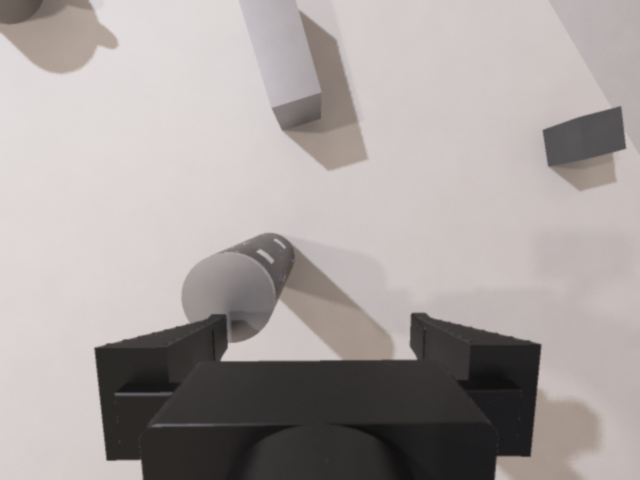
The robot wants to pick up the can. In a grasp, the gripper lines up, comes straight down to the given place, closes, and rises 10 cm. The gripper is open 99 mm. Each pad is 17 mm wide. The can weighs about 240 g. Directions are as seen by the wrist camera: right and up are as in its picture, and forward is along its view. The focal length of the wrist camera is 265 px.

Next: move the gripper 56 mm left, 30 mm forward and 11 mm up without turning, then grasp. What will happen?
It's held firmly, and lifts cleanly.

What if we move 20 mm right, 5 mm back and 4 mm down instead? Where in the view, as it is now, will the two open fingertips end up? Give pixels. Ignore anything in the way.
(262, 341) and (451, 340)

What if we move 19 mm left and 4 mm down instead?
(193, 339) and (375, 337)
